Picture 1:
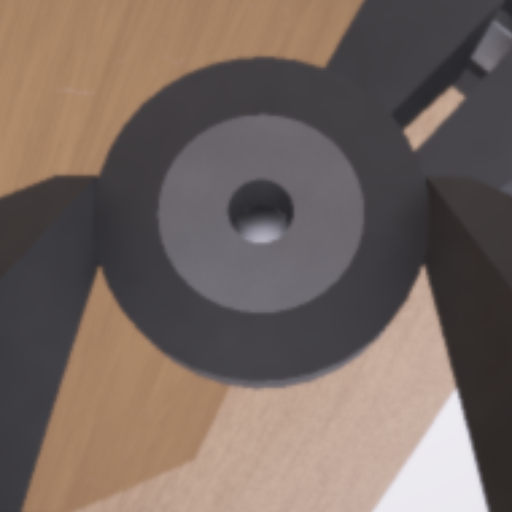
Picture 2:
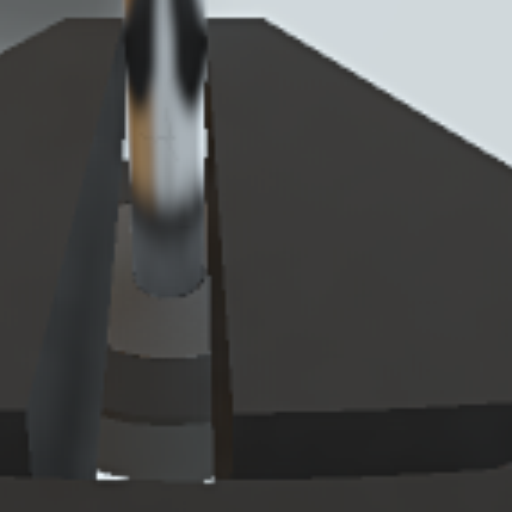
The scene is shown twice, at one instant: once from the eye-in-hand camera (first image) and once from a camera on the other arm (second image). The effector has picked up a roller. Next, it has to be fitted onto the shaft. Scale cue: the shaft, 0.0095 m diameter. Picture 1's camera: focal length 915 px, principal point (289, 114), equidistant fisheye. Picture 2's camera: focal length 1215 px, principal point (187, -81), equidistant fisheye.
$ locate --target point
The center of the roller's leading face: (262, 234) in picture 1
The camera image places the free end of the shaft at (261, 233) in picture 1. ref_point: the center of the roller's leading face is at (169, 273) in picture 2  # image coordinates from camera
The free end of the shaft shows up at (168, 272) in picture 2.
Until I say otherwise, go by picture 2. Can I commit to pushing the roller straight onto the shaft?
Yes. It's lined up and straight, so slide it straight on.

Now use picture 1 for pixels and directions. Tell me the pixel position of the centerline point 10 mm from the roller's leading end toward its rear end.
(261, 217)

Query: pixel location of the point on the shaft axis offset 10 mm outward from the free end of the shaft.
(260, 217)

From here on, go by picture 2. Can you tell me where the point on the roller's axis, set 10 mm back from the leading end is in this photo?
(170, 319)

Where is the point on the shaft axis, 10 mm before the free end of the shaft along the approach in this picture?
(168, 319)

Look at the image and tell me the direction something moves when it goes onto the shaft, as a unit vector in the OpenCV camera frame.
[0.00, -0.86, -0.50]

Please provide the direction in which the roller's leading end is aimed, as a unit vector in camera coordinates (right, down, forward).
[0.00, -0.86, -0.51]

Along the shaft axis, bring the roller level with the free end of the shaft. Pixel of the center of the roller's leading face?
(169, 272)

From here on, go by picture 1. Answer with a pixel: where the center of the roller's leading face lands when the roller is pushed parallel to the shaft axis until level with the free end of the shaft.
(262, 234)
